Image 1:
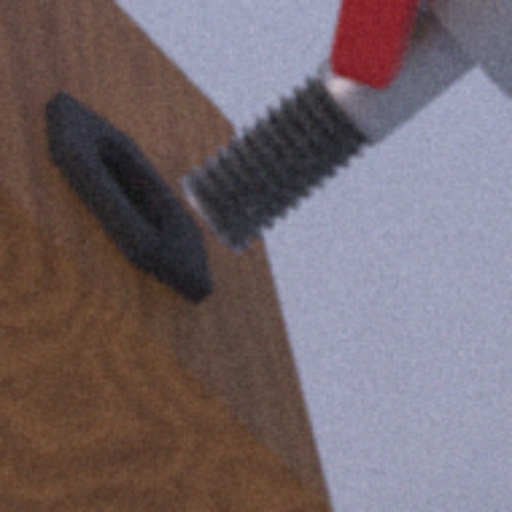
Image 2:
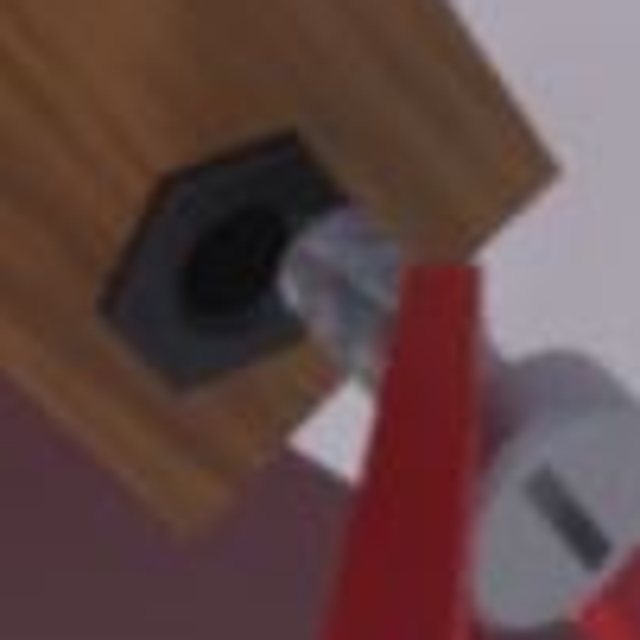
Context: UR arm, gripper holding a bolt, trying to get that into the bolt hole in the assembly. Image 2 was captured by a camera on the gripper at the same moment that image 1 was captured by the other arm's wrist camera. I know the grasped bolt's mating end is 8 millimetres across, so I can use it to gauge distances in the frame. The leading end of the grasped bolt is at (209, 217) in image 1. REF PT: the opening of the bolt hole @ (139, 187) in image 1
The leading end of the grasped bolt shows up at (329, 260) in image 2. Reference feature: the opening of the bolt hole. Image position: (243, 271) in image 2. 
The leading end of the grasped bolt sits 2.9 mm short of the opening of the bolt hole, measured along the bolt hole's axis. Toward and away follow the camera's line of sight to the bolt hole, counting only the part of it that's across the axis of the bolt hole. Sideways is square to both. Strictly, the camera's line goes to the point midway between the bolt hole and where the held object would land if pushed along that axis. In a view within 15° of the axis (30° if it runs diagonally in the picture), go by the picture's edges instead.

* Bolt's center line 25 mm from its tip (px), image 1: (456, 17)
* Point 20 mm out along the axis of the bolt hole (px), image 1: (332, 29)
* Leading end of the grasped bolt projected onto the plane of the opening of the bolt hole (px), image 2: (310, 237)
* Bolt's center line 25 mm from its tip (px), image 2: (525, 472)
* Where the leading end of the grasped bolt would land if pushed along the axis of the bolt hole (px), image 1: (181, 239)
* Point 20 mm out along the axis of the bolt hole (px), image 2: (385, 453)

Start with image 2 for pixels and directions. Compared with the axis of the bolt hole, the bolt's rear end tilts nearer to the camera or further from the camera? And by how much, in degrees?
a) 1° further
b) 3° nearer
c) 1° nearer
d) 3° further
b

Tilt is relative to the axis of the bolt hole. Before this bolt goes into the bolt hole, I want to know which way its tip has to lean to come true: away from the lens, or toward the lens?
Toward the lens

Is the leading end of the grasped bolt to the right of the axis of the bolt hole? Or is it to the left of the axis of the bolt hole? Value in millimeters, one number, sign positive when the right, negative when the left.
4.9

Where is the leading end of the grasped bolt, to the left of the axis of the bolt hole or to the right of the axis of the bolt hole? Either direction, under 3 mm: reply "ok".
Right
